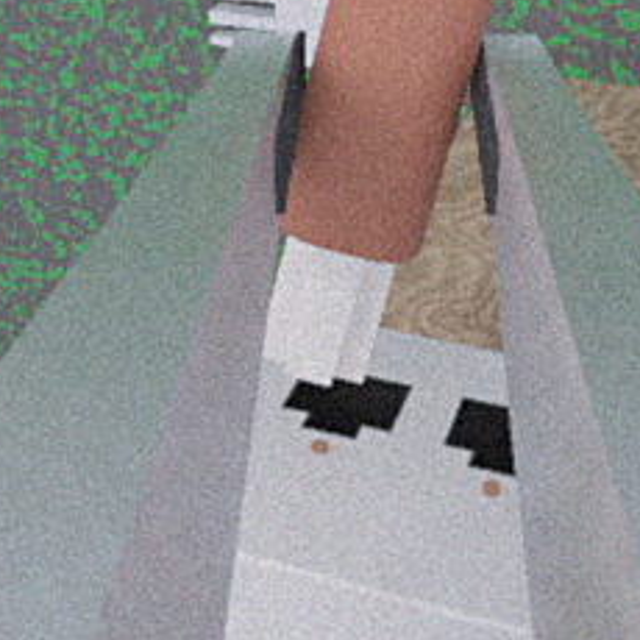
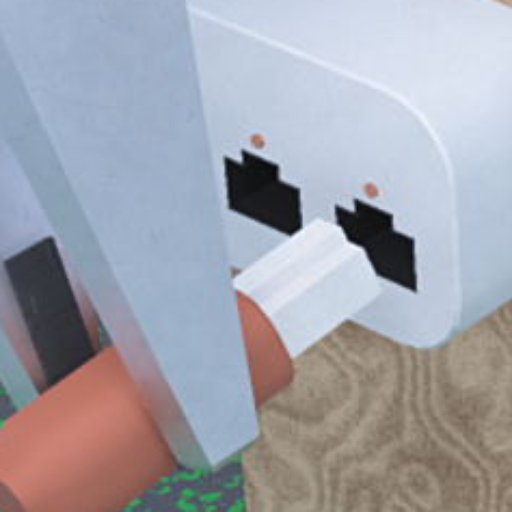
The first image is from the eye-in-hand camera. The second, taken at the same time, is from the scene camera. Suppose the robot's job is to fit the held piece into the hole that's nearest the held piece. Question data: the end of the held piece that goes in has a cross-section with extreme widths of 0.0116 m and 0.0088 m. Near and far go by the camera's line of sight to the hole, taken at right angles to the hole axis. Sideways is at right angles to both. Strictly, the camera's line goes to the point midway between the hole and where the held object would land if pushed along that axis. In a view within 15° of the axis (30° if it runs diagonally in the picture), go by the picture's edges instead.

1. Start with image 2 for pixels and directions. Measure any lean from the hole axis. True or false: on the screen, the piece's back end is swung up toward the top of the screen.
False
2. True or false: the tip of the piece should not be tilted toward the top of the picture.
True
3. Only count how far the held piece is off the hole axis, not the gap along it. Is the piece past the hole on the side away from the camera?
No
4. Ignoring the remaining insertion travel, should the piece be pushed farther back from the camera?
Yes.
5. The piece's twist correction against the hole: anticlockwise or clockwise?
The twist correction is clockwise.
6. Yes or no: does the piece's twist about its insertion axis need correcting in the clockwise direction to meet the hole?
Yes
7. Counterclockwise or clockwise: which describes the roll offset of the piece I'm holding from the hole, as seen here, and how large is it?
Counterclockwise, 14°.
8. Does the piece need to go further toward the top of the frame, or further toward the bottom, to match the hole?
Further toward the bottom
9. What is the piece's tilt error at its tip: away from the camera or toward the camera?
The tip is off by 17° toward the camera.
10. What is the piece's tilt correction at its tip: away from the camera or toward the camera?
The tip needs 17° away from the camera.
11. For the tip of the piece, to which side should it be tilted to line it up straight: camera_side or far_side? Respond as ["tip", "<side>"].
["tip", "far_side"]
